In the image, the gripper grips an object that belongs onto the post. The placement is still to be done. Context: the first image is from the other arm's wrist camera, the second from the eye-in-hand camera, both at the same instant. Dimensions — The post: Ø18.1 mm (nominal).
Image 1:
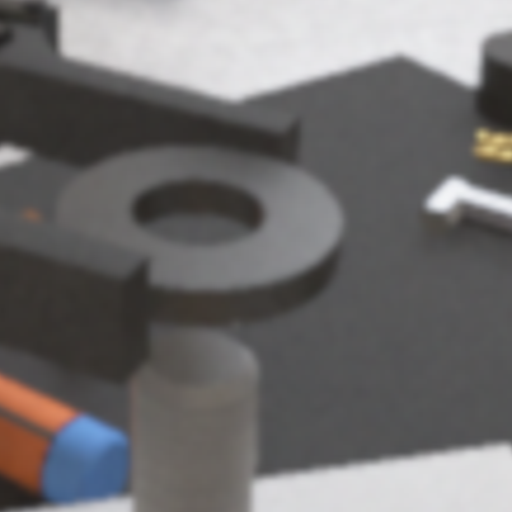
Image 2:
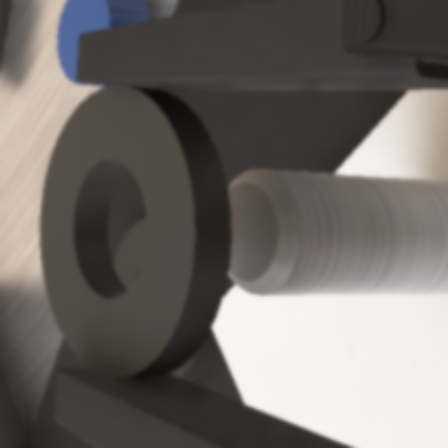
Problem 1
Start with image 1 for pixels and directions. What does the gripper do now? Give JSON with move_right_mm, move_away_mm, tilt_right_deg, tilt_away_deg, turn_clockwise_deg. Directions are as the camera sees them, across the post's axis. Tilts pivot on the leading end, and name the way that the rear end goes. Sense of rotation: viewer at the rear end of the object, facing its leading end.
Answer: {"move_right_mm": 0.1, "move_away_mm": -0.1, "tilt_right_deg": 0, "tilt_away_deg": 0, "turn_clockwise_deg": 0}
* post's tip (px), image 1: (195, 357)
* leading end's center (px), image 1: (197, 248)
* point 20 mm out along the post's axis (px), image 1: (198, 232)
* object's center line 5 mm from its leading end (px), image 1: (197, 215)
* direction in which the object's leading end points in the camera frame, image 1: [0.00, 0.93, 0.36]
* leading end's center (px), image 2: (143, 229)
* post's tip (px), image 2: (245, 231)
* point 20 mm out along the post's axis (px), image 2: (127, 228)
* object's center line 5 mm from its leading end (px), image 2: (112, 228)
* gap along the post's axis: 17.5 mm
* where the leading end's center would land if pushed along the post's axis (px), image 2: (245, 231)
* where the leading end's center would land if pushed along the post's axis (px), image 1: (194, 357)
